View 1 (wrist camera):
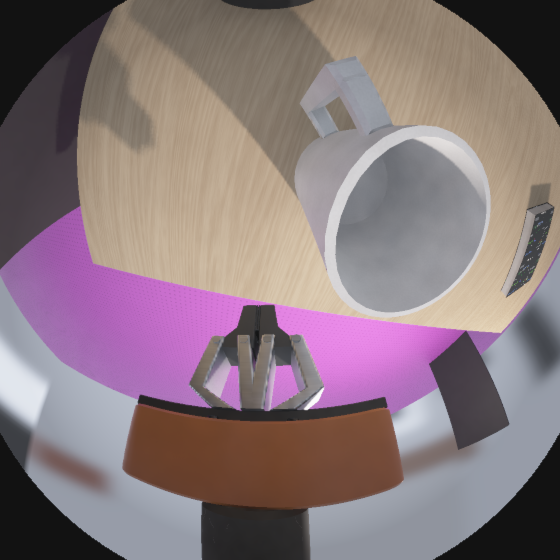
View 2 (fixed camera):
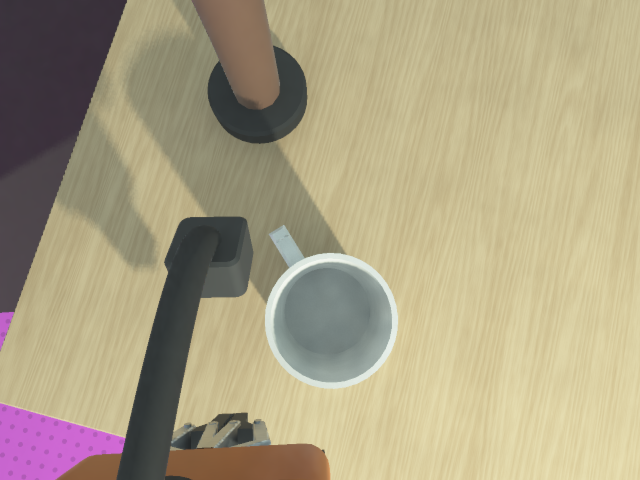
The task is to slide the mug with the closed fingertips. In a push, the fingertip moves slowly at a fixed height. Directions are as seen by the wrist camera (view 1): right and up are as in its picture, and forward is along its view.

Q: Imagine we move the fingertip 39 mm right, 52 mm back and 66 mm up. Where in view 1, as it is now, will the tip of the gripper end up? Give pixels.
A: (339, 184)

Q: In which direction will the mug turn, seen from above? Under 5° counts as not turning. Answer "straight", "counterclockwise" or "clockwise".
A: clockwise

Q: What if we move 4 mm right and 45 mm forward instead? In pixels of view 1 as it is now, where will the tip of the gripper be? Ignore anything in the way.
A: (270, 307)

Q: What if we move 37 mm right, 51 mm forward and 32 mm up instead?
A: (306, 271)

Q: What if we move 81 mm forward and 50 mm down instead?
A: (268, 346)

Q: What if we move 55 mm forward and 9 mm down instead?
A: (266, 315)

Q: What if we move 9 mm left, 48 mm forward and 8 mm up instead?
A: (255, 297)

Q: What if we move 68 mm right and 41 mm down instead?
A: (354, 367)

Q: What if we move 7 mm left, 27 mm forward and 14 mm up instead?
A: (255, 292)
